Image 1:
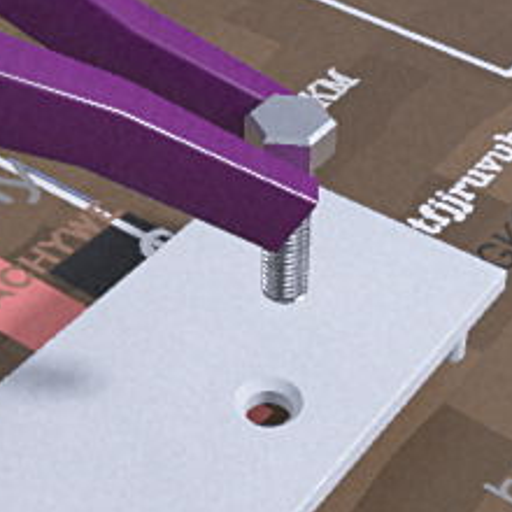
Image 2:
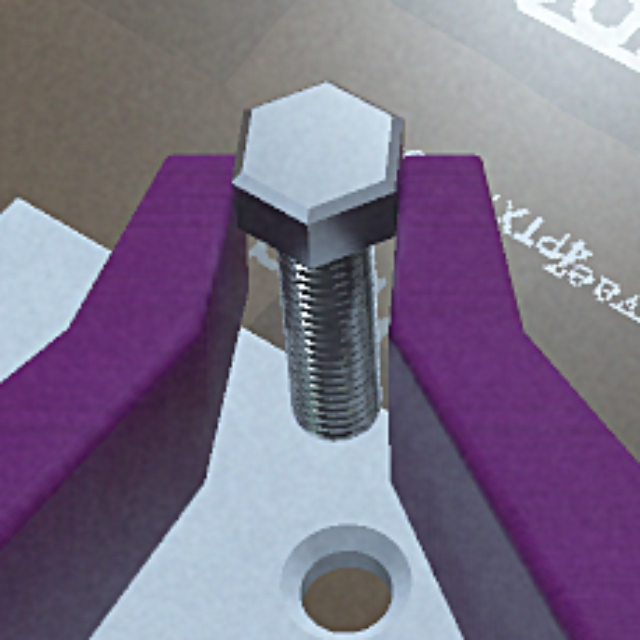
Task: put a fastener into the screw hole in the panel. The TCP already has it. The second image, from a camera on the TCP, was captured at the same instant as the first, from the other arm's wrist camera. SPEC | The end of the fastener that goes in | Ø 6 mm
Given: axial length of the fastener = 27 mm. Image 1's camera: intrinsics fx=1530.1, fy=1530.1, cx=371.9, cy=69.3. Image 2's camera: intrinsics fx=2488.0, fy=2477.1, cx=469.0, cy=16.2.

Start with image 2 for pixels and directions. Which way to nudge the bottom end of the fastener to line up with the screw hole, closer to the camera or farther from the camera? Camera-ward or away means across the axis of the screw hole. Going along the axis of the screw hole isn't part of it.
Closer
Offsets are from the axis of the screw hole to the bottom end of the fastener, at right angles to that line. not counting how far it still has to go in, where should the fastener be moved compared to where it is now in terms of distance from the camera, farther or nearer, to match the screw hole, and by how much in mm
nearer, 1.6 mm
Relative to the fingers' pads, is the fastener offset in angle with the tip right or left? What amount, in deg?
0°
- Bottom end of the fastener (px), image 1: (284, 289)
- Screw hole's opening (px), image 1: (268, 401)
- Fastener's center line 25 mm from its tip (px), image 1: (290, 131)
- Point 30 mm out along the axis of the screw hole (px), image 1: (273, 230)
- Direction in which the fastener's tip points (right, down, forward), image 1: [-0.06, 0.82, 0.56]
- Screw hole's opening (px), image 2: (345, 582)
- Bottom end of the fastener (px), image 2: (336, 405)
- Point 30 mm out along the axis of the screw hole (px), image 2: (328, 341)
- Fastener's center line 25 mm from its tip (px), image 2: (319, 168)
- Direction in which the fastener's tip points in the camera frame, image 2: [0.00, 0.67, 0.74]
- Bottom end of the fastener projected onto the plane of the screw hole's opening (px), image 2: (347, 562)
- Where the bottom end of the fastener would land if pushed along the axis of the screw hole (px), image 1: (280, 402)
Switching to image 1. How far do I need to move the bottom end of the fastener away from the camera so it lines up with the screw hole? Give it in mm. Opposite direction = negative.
0.1
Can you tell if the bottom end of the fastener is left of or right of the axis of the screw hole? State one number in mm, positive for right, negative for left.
1.6
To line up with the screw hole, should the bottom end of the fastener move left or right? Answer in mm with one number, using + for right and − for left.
-1.6
